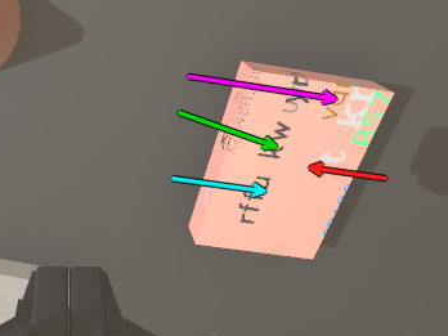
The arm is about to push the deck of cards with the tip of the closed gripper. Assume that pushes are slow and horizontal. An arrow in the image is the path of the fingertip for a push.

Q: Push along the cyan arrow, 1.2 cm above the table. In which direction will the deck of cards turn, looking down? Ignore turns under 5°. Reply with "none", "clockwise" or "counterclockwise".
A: counterclockwise
